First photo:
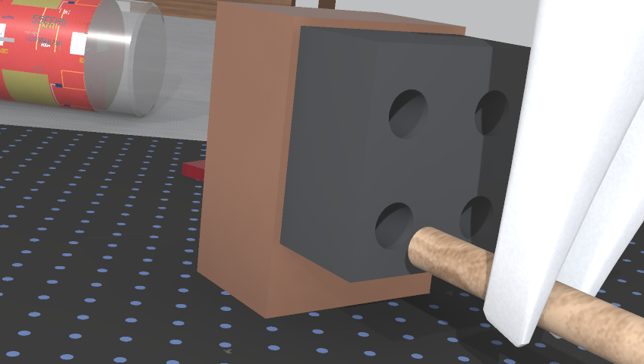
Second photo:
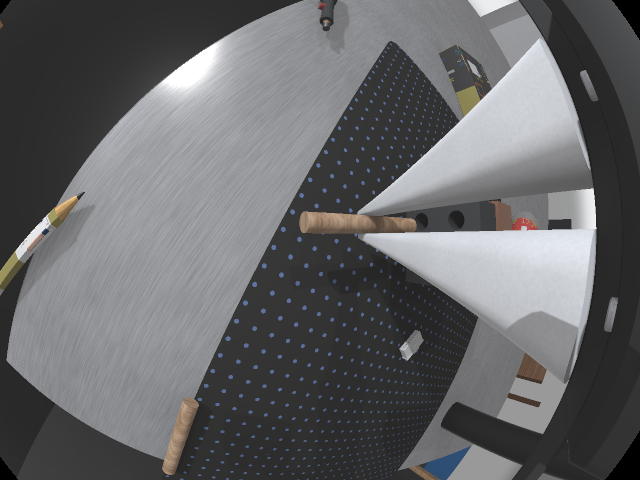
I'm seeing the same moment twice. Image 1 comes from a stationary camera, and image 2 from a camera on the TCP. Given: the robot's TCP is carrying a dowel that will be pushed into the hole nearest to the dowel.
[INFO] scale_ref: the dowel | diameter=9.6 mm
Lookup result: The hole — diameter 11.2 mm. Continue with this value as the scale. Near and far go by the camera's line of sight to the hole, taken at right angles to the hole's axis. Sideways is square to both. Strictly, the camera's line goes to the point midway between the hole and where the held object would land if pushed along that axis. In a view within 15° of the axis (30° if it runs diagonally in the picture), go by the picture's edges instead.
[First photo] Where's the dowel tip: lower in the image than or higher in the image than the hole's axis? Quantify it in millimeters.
1.5 mm lower

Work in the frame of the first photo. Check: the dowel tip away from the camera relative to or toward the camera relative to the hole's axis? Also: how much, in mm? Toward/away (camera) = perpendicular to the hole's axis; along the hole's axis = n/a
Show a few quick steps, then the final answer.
The first photo: tip at (424, 247), hole at (394, 226)
The second photo: tip at (410, 226), hole at (421, 221)
Let g be the gap along the axis, d the offset away from the first photo's camera, and s the offset downward in the first photo
s ≈ 1.5 mm
In the first photo it looks 8.0 mm out along the axis: 0.69 g + 0.73 d = 8.0
In the second photo it looks 3.2 mm across the axis (down is positive): 0.95 d - 0.3 s = 3.2
Solving: g = 7.5 mm, d = 3.8 mm
=> 3.8 mm away
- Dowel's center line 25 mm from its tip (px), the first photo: (505, 284)
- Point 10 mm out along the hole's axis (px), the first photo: (423, 238)
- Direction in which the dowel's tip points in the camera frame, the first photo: [-0.57, -0.25, 0.79]
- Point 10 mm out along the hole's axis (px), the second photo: (411, 221)
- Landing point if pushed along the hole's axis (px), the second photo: (417, 226)
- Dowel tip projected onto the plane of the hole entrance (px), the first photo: (402, 237)

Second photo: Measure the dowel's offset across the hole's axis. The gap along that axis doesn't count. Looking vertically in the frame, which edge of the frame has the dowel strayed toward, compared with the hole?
The bottom edge

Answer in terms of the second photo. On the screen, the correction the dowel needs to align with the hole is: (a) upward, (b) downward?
(a) upward
